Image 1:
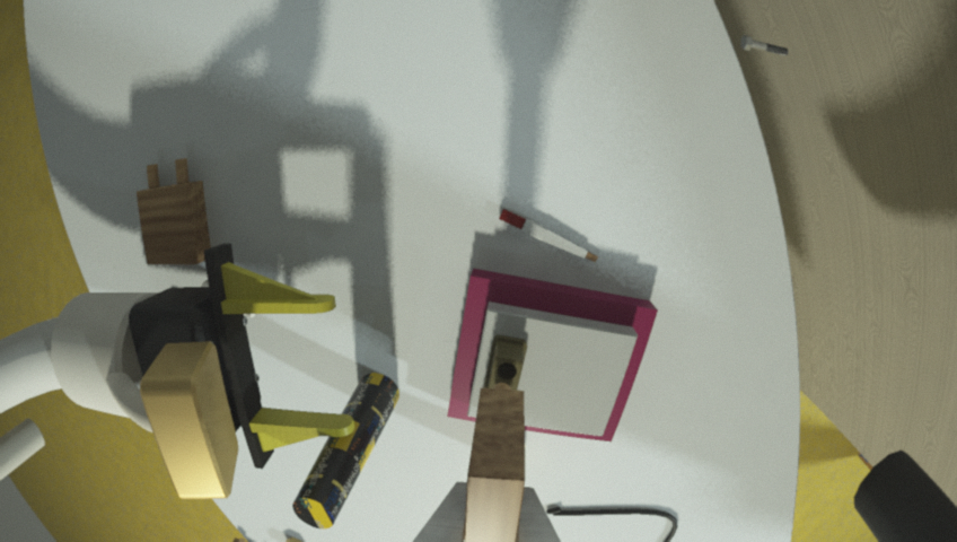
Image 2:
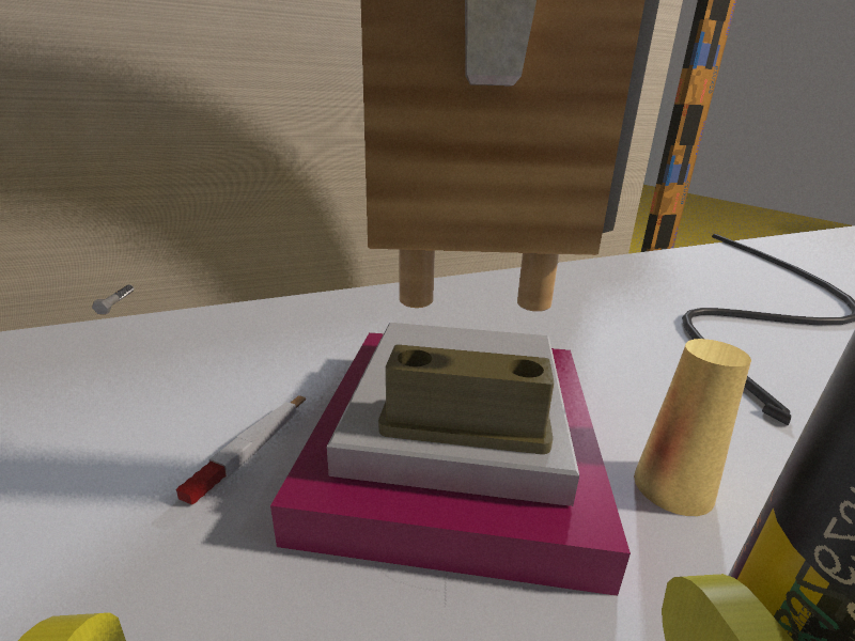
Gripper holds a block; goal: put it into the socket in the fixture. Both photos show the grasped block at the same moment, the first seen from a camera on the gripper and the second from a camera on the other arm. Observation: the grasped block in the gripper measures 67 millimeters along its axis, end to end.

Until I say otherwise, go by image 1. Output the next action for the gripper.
Turn the block 7° clockwise, as seen from its tail end. Then slide it straight in.

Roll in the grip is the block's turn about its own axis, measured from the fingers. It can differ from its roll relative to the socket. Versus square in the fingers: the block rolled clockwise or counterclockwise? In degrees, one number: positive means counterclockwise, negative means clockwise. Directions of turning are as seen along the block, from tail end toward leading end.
0

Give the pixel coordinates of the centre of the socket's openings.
(501, 397)

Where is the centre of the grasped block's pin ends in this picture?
(499, 417)

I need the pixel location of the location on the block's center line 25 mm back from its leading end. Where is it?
(497, 453)

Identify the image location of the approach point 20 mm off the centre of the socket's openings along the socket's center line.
(499, 421)

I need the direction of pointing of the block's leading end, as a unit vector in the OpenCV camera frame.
[0.08, -0.27, 0.96]

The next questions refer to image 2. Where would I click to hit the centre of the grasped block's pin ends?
(475, 304)

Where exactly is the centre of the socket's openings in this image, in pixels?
(469, 363)

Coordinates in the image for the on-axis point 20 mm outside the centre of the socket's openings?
(474, 292)

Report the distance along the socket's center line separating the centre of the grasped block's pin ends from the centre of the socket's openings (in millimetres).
17

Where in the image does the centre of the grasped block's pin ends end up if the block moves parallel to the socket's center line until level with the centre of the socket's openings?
(470, 363)

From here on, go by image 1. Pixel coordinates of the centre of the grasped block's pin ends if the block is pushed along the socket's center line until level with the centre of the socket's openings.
(501, 397)
